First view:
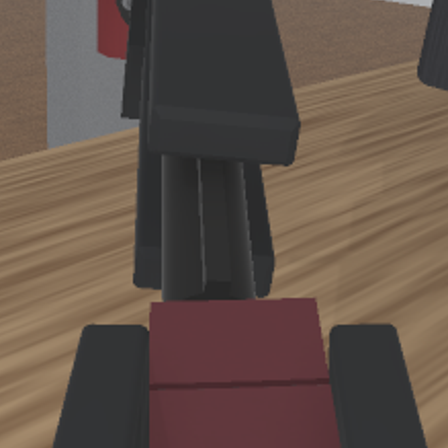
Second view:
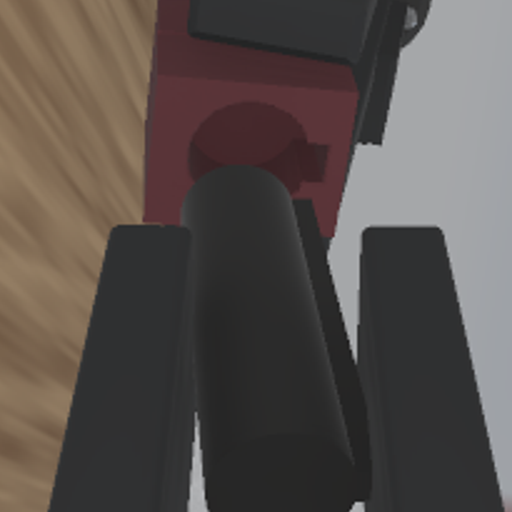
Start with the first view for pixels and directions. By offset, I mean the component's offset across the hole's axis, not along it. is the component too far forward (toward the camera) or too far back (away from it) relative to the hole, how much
too far back, 1.6 mm

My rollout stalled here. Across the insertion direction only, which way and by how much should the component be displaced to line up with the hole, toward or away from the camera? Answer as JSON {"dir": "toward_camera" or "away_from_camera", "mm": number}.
{"dir": "toward_camera", "mm": 1.6}

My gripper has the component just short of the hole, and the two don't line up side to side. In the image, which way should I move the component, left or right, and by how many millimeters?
Right, 2.5 mm
